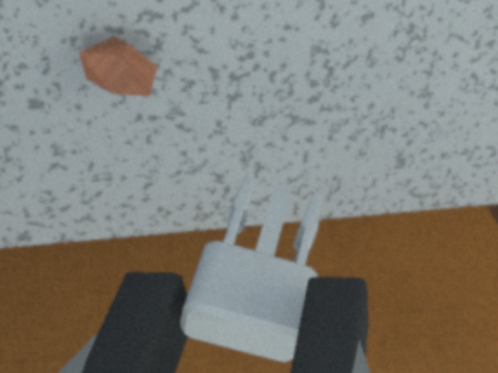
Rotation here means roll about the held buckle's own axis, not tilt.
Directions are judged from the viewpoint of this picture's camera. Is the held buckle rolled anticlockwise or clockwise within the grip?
Clockwise
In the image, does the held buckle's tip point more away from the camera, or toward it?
Away
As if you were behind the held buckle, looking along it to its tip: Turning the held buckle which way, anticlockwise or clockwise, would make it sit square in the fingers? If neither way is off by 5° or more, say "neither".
Anticlockwise
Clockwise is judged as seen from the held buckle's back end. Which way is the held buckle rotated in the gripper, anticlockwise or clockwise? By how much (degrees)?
Clockwise, 19°
